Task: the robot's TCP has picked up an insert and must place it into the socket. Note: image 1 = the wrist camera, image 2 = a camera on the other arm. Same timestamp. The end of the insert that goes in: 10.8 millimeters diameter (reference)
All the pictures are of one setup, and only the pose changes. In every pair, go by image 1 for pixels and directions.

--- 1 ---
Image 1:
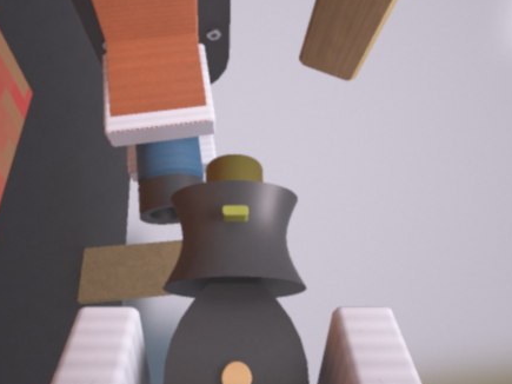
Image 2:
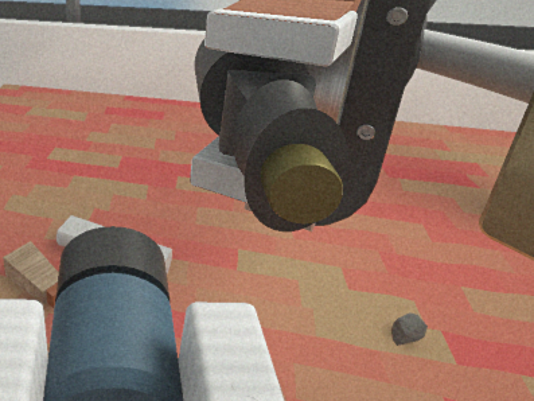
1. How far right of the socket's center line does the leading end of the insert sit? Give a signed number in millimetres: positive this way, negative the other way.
+14

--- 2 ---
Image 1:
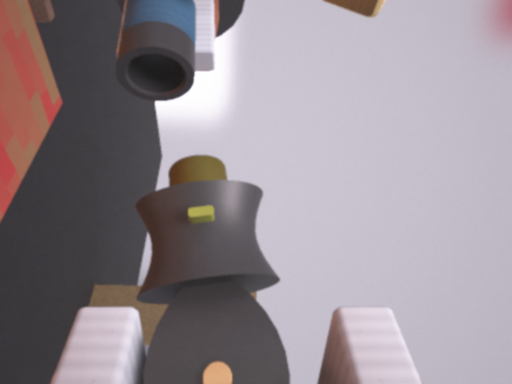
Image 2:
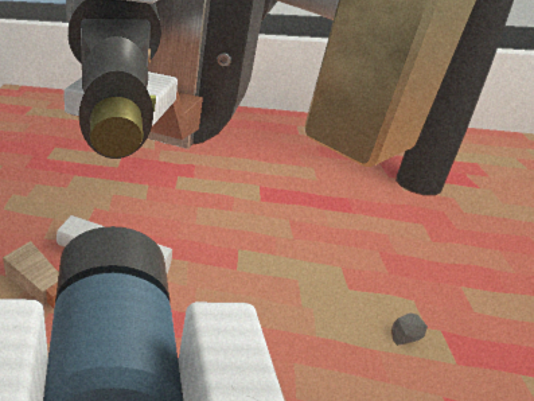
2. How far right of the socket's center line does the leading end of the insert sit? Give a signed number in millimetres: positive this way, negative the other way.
+9

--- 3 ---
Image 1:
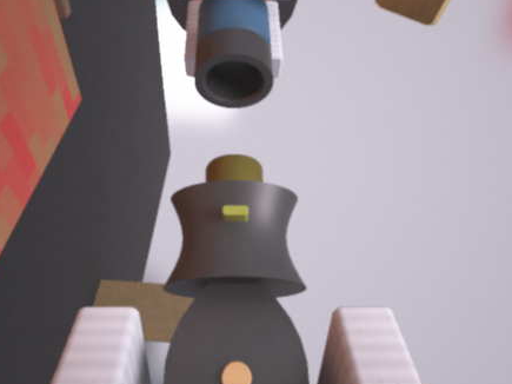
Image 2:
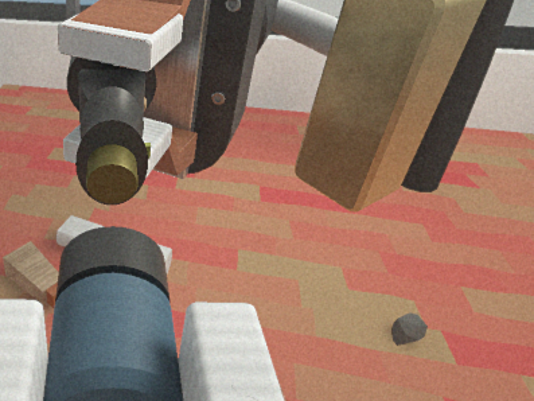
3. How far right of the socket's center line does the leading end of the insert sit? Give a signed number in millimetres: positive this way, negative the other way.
0

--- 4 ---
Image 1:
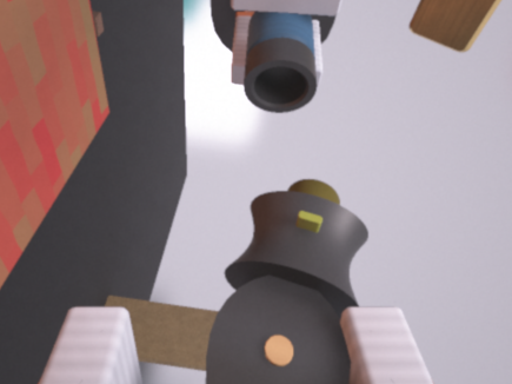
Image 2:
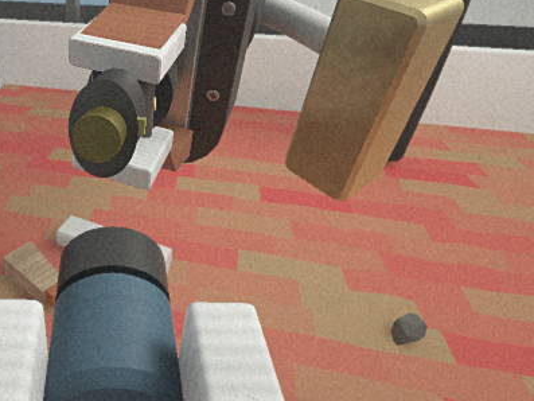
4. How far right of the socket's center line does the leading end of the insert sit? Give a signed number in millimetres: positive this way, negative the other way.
+7
